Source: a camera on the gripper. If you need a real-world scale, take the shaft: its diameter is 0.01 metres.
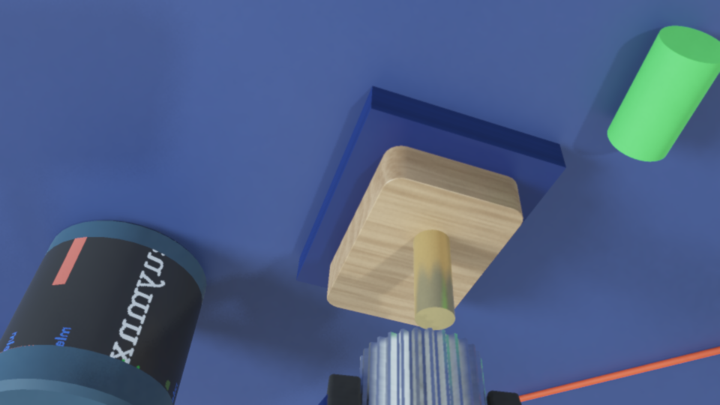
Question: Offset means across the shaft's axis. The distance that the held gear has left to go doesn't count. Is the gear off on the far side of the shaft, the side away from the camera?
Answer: No

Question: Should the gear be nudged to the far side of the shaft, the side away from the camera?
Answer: Yes

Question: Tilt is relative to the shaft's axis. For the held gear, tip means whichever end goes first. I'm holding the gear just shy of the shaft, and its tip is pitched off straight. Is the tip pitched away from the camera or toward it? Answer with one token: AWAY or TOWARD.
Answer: AWAY

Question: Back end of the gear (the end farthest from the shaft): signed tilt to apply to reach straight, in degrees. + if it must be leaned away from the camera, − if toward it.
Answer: 2°

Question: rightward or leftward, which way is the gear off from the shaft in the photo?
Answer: leftward

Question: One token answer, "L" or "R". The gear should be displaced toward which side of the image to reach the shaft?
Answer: R

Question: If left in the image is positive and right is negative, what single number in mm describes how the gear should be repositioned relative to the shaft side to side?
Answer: -3.8 mm
